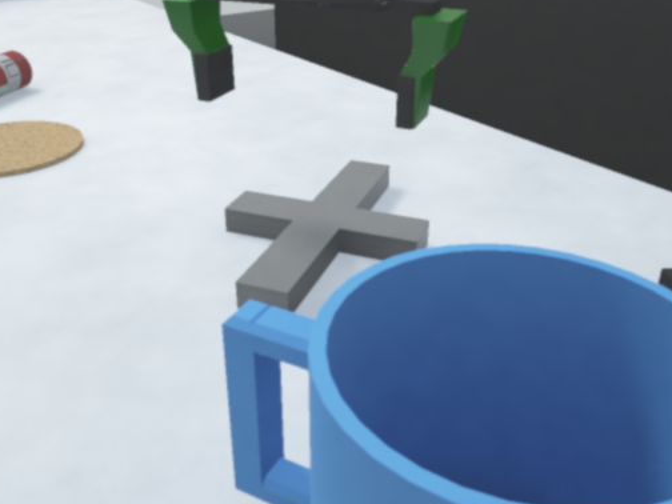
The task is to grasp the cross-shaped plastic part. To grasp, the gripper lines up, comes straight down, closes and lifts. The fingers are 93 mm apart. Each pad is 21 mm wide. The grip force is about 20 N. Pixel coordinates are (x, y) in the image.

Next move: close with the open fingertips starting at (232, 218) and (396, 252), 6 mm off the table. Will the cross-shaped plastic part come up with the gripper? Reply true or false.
false
